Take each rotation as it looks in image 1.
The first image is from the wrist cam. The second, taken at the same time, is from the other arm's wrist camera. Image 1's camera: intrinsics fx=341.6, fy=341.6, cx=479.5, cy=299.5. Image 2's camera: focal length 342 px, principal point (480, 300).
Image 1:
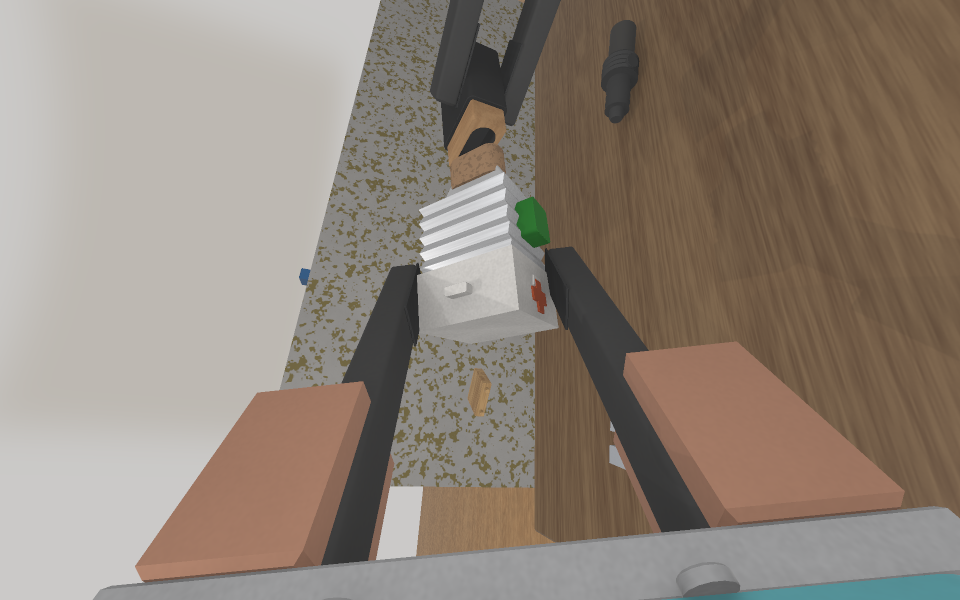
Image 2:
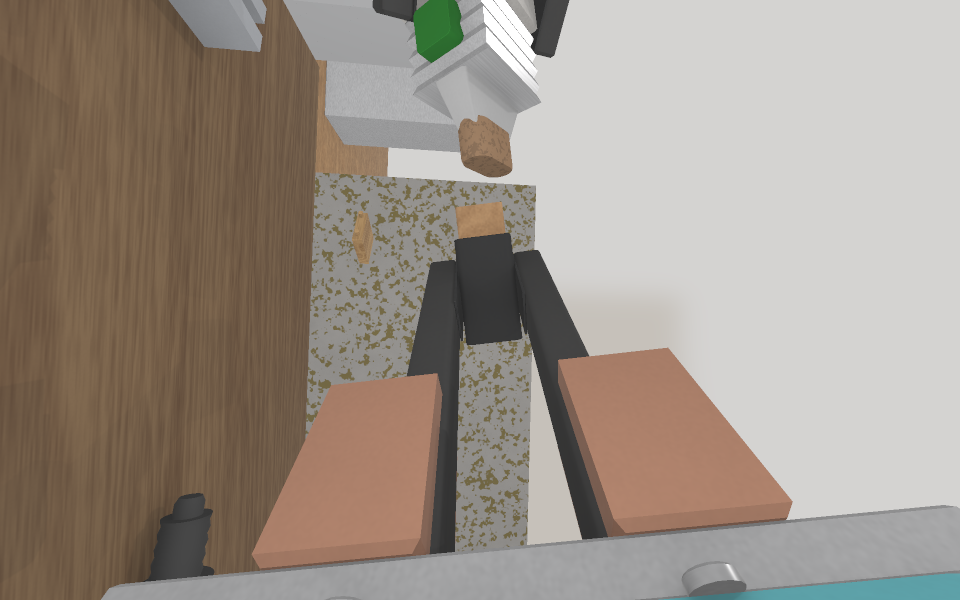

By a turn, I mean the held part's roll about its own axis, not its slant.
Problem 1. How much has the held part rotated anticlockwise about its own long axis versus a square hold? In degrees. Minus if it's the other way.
28.3
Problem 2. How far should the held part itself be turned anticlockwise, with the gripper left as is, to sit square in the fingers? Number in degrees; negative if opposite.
-28.3
